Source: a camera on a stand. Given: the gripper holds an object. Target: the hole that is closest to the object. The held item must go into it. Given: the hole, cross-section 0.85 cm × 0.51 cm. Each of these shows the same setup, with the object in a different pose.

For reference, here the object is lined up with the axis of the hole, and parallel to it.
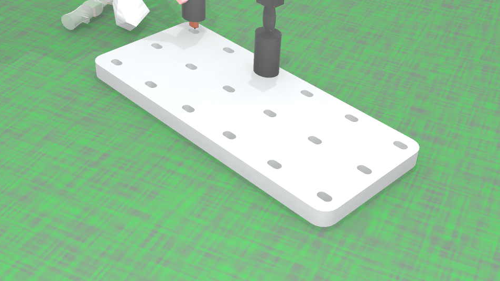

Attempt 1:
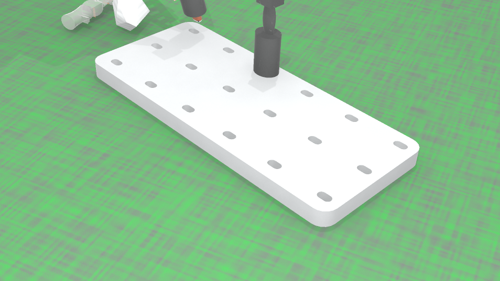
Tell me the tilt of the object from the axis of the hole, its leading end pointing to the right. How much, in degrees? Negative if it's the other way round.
+12
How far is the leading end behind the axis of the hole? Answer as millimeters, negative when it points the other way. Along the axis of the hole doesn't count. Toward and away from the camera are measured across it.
-0.7
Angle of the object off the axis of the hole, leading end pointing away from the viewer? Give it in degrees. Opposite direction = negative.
+10
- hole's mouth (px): (193, 31)

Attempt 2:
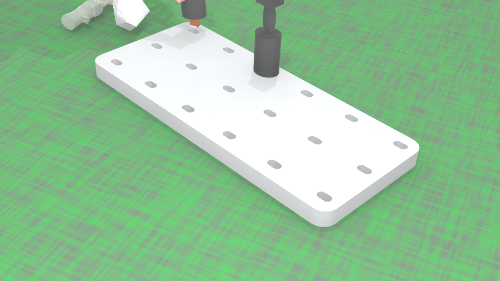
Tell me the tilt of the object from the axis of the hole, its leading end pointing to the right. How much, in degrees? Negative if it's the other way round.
+4
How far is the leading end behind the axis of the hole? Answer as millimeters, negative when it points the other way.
-1.3
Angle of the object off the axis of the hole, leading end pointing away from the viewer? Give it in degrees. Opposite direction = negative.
-2
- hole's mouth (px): (193, 31)

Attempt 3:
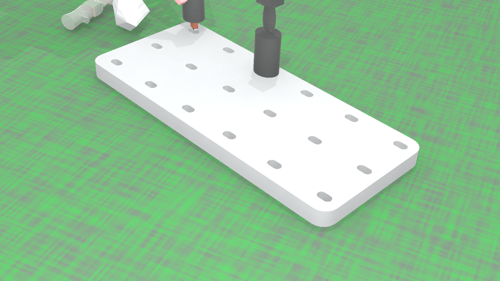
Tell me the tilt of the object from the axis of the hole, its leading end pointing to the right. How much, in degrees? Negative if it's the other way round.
+2
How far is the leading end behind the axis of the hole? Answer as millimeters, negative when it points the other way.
+1.9
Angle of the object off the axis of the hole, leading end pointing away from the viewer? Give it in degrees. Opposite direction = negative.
0
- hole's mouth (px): (193, 31)

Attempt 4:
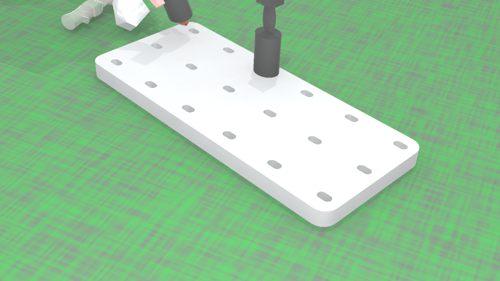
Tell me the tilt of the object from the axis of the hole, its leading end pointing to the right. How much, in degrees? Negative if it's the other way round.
+16
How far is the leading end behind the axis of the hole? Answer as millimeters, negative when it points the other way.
-3.5
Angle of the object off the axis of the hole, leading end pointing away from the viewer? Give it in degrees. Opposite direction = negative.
+15
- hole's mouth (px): (193, 31)

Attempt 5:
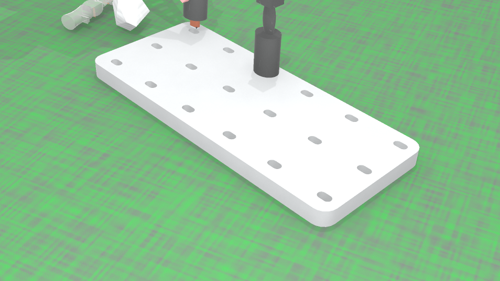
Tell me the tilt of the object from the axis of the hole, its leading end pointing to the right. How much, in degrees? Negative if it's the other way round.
-2
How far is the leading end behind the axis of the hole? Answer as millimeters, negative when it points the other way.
+2.8
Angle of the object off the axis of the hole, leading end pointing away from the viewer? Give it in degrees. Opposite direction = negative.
-2
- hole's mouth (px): (193, 31)

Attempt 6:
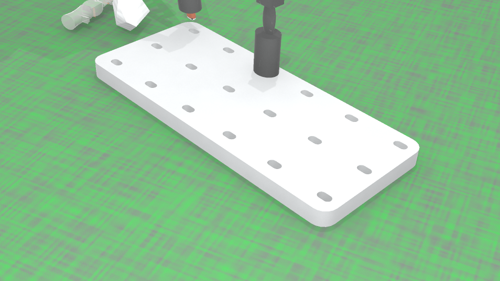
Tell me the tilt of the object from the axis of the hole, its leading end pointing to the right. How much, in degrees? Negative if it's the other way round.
+6
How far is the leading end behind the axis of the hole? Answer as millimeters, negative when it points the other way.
+2.9
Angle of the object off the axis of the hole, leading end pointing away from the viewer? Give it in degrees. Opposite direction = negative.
+4
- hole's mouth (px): (193, 31)

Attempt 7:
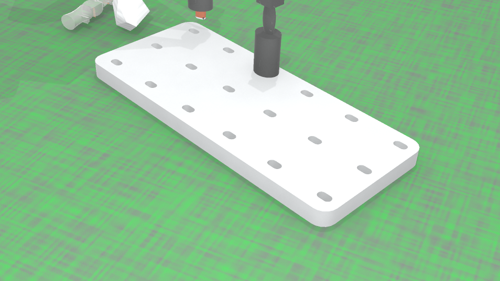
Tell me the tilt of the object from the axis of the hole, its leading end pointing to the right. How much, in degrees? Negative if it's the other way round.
+1
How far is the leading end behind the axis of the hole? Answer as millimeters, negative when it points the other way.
+0.2
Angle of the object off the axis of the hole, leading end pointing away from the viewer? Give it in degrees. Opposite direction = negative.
-1
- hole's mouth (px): (193, 31)
